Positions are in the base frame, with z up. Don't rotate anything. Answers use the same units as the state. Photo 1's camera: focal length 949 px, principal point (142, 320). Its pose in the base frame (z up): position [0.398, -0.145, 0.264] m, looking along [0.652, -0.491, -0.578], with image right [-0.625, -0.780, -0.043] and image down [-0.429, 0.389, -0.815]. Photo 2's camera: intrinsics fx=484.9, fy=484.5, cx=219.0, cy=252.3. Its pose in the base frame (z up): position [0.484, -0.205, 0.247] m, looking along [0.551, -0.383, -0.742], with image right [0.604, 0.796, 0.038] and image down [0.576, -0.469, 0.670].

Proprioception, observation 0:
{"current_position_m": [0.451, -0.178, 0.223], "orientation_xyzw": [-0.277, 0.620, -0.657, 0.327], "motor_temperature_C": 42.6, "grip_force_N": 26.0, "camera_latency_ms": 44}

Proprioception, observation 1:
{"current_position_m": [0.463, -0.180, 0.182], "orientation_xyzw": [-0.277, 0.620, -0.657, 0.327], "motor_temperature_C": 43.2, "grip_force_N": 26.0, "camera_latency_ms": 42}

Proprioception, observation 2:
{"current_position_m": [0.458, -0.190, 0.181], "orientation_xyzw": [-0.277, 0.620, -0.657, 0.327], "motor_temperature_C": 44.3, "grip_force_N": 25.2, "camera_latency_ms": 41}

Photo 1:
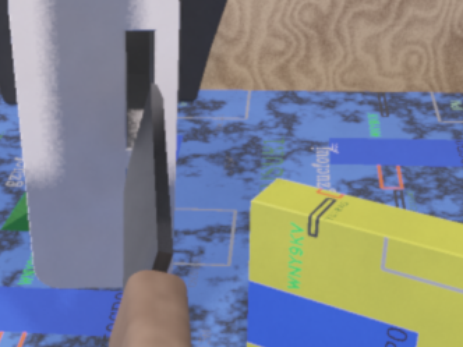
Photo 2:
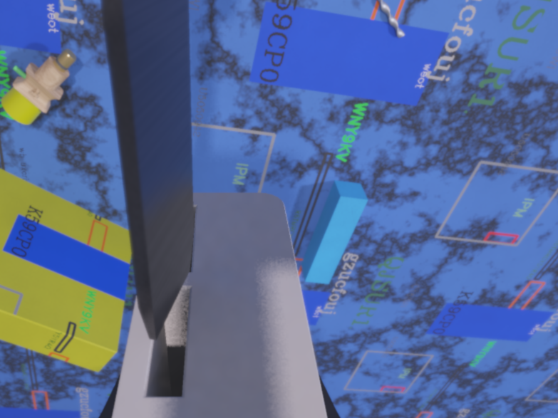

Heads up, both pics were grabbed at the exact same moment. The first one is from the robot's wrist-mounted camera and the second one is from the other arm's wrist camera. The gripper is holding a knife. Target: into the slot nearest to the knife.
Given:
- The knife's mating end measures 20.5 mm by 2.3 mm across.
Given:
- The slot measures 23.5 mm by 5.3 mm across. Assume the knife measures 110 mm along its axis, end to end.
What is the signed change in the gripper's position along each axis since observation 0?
[0.007, -0.012, -0.042]
